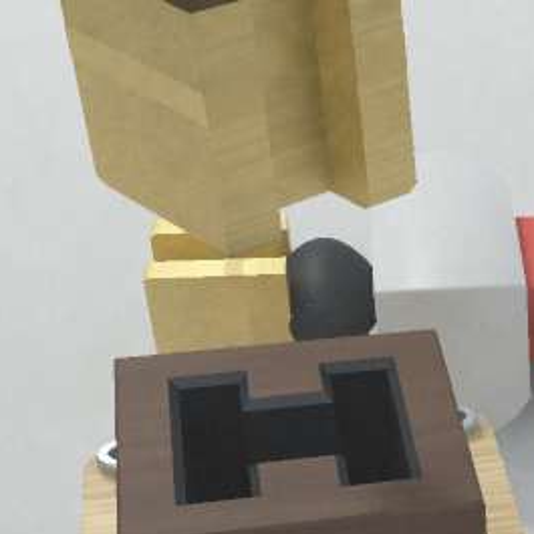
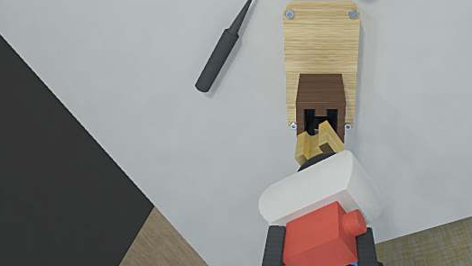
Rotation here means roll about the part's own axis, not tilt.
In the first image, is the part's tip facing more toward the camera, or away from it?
Away
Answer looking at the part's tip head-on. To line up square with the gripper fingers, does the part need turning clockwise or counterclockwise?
Counterclockwise
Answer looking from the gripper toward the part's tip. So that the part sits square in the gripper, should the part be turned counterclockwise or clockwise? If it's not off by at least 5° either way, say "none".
Clockwise
